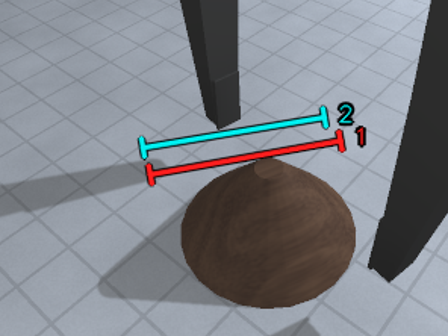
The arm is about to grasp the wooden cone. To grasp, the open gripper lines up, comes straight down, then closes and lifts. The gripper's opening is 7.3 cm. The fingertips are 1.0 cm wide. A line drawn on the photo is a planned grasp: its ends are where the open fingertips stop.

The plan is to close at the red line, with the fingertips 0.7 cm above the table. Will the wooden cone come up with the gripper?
No
